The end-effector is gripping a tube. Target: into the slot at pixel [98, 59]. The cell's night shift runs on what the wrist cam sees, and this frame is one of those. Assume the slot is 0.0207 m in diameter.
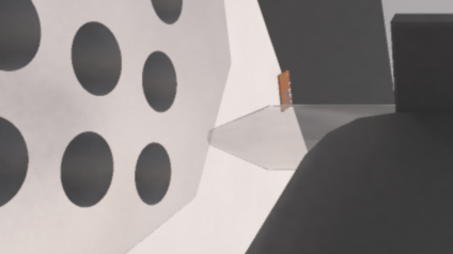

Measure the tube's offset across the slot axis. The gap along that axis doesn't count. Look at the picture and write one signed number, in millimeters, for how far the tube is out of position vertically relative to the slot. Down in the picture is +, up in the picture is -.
+22.9 mm

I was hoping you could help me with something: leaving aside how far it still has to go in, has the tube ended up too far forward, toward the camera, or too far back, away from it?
back

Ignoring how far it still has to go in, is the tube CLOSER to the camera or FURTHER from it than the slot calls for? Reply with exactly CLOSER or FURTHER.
FURTHER

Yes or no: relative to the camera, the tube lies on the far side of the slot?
Yes
